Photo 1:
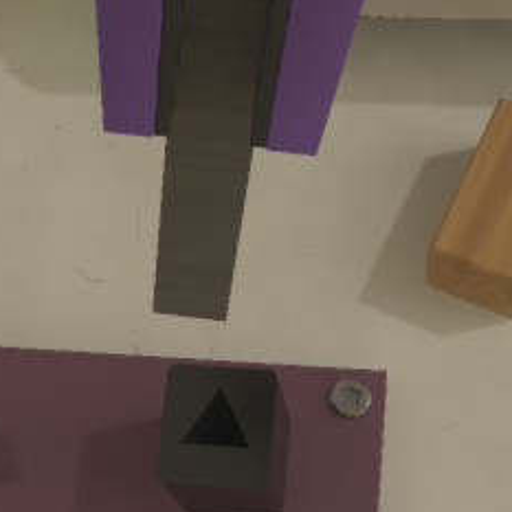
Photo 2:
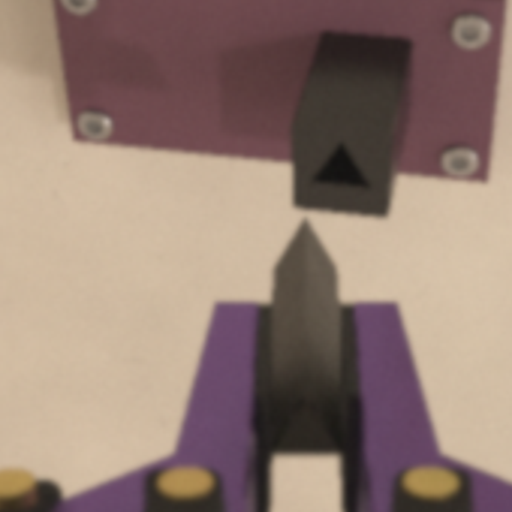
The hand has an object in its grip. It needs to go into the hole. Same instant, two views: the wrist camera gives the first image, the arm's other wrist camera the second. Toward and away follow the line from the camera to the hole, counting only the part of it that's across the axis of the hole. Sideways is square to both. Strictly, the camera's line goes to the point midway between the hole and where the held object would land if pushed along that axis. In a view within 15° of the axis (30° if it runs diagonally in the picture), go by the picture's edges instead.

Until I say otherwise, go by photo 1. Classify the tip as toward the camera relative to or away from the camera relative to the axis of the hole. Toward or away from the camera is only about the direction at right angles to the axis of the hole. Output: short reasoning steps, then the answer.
Photo 1: tip at x=190, y=301, hole at x=216, y=425
Photo 2: tip at x=305, y=250, hole at x=341, y=170
Let g be the gap along the axis, d the offset away from photo 1's camera, and s the offset to the right in photo 1
s ≈ 4.3 mm
In photo 1 it looks 15.4 mm out along the axis: 0.26 g + 0.97 d - 0.04 s = 15.4
In photo 2 it looks 12.2 mm out along the axis: 0.61 g - 0.59 d - 0.53 s = 12.2
Solving: g = 31.2 mm, d = 7.7 mm
=> Away
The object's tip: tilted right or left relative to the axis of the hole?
Left
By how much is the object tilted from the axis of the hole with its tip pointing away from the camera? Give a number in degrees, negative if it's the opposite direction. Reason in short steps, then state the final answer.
Tip at x=190, y=301
30 mm back along its center line: x=209, y=143
If it were straight, that would be at x=151, y=213
The difference has a component of 44.3 px away from the camera
At about 8.45 px/mm, that's 44.3 / 8.45 = 5.2 mm
Its rear end leans asin(5.2 / 30) = 10° that way, so its tip points toward the camera
=> -10
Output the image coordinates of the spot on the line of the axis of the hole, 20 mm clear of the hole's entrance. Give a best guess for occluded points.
x=198, y=391
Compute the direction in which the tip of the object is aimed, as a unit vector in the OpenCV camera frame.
[-0.04, 0.56, 0.83]
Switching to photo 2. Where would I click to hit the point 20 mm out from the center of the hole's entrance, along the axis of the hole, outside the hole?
x=320, y=248
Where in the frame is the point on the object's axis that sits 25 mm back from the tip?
x=305, y=324
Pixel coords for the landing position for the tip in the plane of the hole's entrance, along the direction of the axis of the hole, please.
x=339, y=125
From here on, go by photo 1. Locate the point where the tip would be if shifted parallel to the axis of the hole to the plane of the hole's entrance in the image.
x=220, y=367
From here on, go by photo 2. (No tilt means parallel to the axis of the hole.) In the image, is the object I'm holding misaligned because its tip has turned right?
No
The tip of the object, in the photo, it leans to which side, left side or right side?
left
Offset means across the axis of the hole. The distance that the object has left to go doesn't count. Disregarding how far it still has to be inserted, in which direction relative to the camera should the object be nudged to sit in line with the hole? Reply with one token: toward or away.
away
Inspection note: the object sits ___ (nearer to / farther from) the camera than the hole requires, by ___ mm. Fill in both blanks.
Nearer to, 8.7 mm
